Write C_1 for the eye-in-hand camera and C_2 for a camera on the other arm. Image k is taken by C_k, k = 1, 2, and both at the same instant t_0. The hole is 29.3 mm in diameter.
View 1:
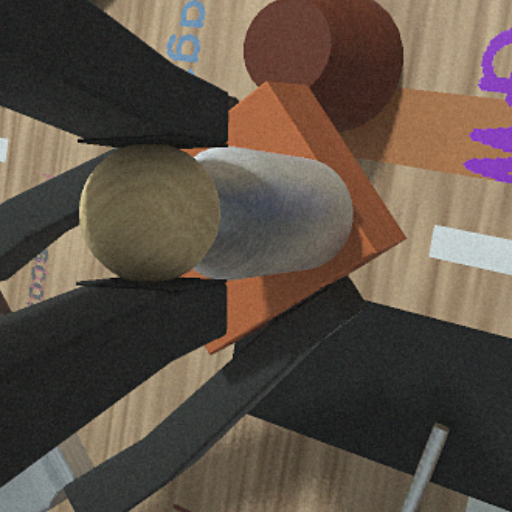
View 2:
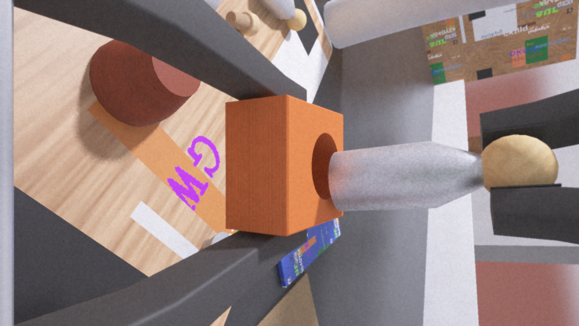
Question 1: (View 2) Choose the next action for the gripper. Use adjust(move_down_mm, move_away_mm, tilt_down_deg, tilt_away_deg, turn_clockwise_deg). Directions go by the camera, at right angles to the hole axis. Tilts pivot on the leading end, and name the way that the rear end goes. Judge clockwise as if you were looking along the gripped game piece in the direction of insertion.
adjust(-6.7, -10.6, 5, -2, 0)
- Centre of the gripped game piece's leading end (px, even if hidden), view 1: [299, 213]
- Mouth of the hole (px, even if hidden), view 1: [255, 211]
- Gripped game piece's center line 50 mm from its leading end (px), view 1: [201, 213]
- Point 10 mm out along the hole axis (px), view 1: [238, 215]
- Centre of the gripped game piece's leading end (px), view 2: [338, 181]
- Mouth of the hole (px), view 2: [326, 166]
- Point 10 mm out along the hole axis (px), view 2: [348, 166]
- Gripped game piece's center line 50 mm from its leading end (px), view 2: [459, 172]
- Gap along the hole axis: 1 mm
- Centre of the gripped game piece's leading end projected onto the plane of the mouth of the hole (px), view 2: [335, 181]
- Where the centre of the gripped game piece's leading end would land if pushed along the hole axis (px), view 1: [302, 213]
